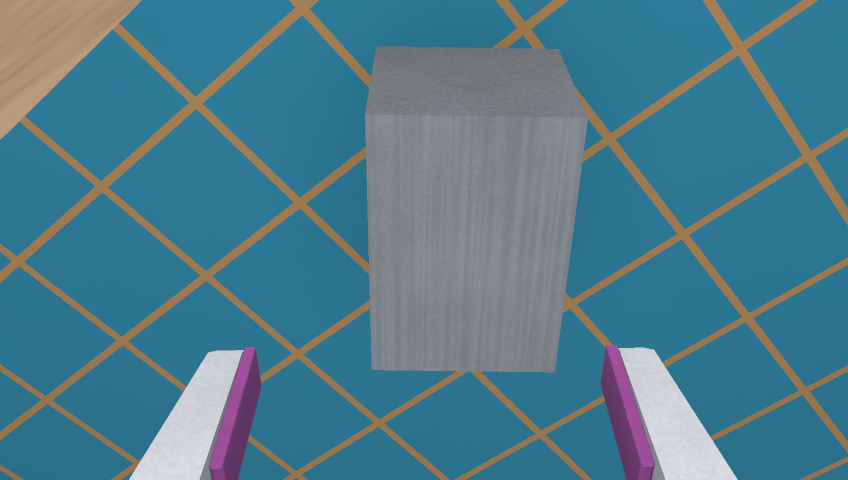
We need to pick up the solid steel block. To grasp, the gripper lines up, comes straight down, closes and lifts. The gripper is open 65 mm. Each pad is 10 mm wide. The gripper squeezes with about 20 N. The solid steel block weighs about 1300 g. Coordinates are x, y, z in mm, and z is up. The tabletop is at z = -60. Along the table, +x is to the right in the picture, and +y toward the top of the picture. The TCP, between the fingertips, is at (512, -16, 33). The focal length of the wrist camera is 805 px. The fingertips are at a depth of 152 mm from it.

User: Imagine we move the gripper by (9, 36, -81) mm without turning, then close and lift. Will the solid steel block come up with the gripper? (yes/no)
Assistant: no

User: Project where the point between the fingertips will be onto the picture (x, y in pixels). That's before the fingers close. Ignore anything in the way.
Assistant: (467, 40)

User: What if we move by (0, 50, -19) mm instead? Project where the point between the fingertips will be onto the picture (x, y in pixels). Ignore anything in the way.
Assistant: (431, 74)

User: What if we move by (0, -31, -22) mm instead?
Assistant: (429, 404)
